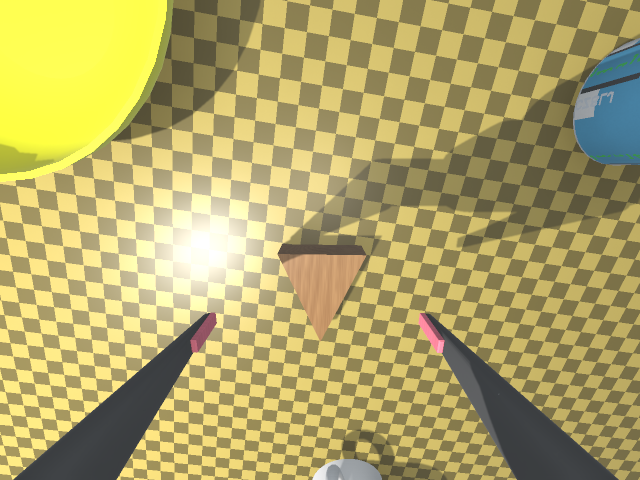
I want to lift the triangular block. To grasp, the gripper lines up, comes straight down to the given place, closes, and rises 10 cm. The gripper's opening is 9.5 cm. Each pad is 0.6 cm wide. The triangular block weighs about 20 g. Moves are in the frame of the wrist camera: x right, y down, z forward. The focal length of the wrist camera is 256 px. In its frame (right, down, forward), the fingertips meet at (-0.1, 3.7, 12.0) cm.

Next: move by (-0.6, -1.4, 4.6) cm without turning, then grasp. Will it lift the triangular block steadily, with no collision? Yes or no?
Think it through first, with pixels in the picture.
Open fingertips: (235, 275) and (381, 275)
Their height above the table: 1.2 cm
Way in: clear.
The fingers overlap it by 0.9 cm from their tips.
Width at the pads: 4.0 cm
Once gripped, the pads press on it about 25° from head-on.
Weight: about 20 g
Center of mass: (321, 278), 0.3 cm horizontally from the middle of where it's gripped
The pads can hold that.
Answer: Yes
